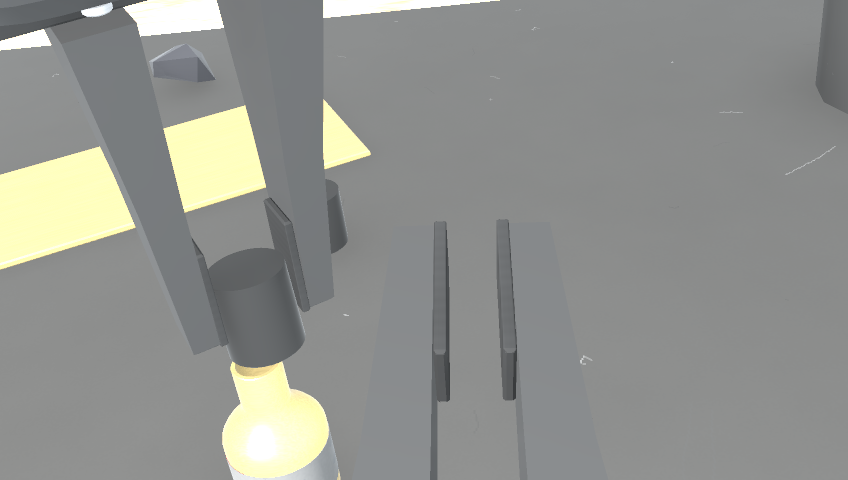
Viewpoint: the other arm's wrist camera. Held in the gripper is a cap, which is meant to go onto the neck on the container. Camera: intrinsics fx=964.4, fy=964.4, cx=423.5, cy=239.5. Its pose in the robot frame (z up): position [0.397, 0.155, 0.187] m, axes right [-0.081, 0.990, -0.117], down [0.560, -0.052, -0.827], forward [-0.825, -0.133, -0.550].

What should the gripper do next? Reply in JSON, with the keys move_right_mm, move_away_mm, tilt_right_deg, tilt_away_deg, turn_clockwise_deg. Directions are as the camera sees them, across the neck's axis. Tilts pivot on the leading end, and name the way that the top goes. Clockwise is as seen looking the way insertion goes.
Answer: {"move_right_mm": -3.7, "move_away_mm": -1.0, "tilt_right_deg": 1, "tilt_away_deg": -5, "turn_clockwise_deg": 0}

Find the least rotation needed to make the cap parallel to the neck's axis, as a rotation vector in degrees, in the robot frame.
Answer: [-3, 4, 0]

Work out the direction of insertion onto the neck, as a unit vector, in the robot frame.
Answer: [0.00, 0.00, -1.00]

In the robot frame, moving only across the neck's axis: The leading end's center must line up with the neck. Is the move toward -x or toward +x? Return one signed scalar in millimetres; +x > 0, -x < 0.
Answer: +2.3

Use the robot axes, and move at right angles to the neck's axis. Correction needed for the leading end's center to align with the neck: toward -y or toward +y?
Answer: -y

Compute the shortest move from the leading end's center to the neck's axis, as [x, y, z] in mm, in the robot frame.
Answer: [2.3, -3.1, 0.0]
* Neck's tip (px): (255, 362)
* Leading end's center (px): (267, 344)
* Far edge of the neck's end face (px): (251, 347)
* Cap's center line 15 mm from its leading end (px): (251, 291)
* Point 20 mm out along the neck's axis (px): (236, 294)
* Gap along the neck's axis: 3.4 mm
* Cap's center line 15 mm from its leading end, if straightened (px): (253, 293)
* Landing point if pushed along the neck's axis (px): (270, 355)
